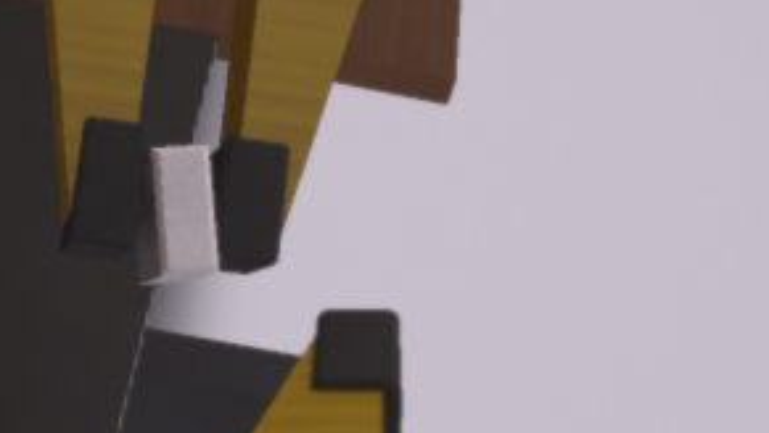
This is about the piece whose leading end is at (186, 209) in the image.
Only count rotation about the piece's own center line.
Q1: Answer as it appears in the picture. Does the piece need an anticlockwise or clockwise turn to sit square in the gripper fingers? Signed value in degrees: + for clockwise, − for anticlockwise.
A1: +12
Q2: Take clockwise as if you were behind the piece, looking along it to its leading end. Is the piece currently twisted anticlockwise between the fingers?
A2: No
